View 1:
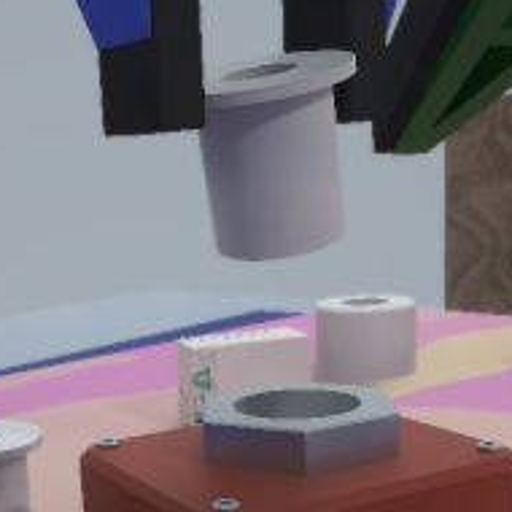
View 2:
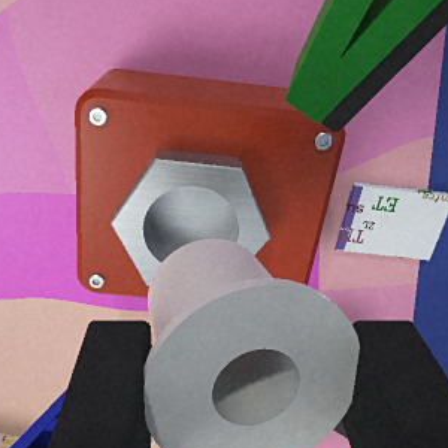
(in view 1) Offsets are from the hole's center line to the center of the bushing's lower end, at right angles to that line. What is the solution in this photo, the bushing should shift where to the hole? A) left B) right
B
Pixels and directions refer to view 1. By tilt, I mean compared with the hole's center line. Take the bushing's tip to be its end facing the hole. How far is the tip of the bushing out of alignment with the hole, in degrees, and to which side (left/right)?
5 degrees, right
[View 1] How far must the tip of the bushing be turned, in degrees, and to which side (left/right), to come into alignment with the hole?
5 degrees, left
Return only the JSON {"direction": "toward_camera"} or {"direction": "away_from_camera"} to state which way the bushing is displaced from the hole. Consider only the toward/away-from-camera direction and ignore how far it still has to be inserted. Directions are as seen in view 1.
{"direction": "toward_camera"}
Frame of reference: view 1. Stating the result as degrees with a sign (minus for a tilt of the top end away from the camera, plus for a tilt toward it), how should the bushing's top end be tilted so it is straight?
-13°
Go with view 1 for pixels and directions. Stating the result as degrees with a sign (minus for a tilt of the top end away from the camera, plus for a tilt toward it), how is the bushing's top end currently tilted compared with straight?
+13°
